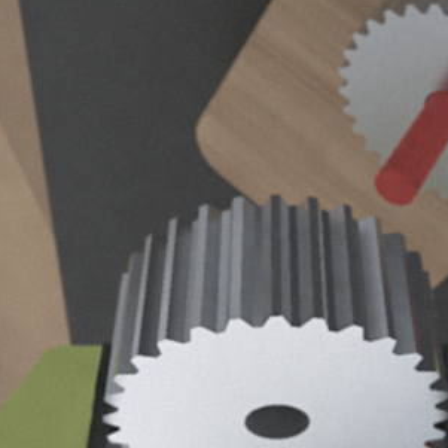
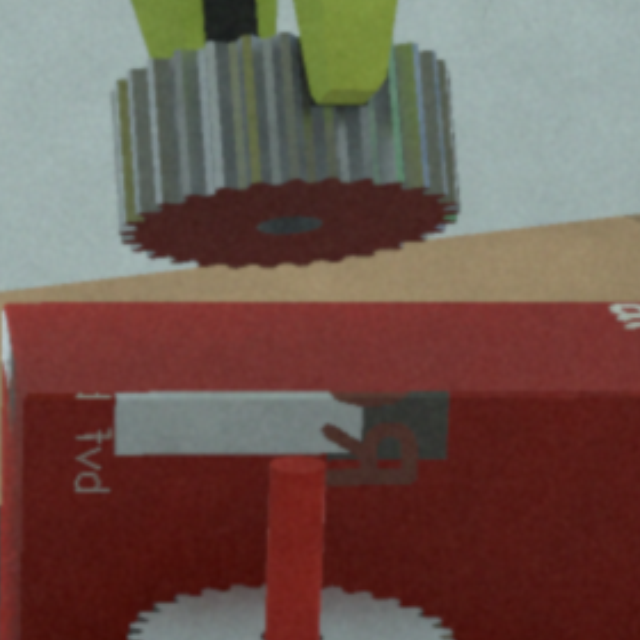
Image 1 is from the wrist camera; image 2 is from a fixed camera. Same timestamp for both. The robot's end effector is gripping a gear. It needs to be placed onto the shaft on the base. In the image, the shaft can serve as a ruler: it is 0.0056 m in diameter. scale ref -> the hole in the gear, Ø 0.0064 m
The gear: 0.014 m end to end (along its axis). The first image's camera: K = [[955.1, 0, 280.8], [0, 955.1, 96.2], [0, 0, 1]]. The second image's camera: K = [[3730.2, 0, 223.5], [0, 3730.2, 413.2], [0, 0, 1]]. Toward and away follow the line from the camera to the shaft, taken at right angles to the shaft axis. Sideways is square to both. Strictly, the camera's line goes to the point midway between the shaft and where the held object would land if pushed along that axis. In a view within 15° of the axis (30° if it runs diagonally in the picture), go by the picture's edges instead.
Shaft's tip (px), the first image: (394, 188)
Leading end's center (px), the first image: (276, 301)
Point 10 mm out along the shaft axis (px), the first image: (361, 238)
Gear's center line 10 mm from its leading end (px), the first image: (276, 382)
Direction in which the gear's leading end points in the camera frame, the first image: [-0.01, -0.65, 0.76]
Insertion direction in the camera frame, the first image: [0.47, -0.53, 0.70]
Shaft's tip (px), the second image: (298, 464)
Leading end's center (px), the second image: (290, 225)
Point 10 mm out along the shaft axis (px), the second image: (301, 368)
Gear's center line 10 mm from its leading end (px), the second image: (282, 127)
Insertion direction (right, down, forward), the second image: [-0.03, 0.96, 0.28]
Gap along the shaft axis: 2.56 cm
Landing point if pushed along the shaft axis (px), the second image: (281, 475)
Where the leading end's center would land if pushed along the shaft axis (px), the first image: (372, 163)
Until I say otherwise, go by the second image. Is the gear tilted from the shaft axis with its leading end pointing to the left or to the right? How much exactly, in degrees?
Right, 6°
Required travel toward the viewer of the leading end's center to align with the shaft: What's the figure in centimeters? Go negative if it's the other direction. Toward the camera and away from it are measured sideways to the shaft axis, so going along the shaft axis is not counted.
-0.40
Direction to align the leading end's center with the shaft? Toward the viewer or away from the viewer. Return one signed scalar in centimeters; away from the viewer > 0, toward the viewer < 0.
0.40
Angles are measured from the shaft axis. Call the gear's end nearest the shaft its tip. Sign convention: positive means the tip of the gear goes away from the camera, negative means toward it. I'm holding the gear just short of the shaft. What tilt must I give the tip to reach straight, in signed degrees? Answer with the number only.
29
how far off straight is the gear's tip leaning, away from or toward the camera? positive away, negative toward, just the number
-29°
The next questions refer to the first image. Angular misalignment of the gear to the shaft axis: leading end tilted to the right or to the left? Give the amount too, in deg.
Left, 28°
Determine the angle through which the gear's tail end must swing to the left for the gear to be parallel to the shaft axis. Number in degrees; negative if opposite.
28
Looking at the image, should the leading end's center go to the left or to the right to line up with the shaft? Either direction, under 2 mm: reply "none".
Right
